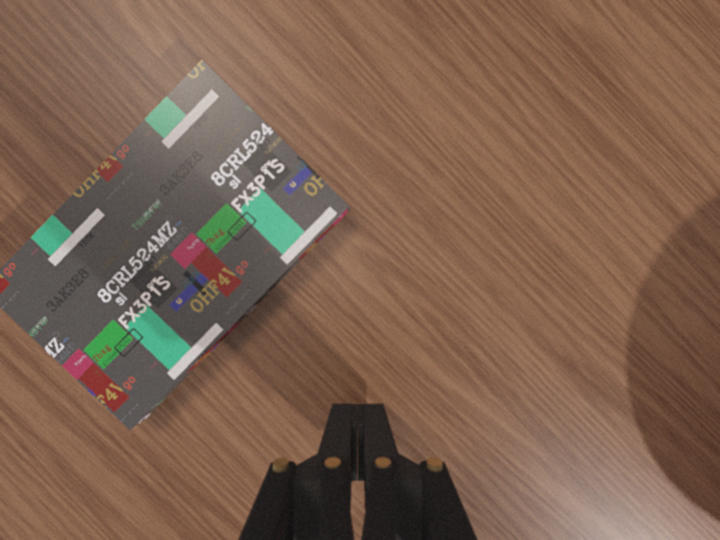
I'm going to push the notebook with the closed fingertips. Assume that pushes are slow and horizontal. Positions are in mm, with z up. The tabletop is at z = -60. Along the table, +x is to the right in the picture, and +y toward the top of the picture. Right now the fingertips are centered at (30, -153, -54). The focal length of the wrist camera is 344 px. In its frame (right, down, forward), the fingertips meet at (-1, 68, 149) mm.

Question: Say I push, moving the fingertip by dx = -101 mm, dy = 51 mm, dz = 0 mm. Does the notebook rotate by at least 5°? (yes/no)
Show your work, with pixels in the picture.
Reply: The push goes from (357, 428) to (122, 311).
In the picture, it goes mostly left.
The center of mass is at (172, 248).
The push's line passes below the center of mass.
Pushing left, below the center of mass, turns it clockwise.
Answer: yes

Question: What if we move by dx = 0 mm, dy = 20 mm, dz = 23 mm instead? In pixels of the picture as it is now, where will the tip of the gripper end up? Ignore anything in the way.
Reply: (357, 404)
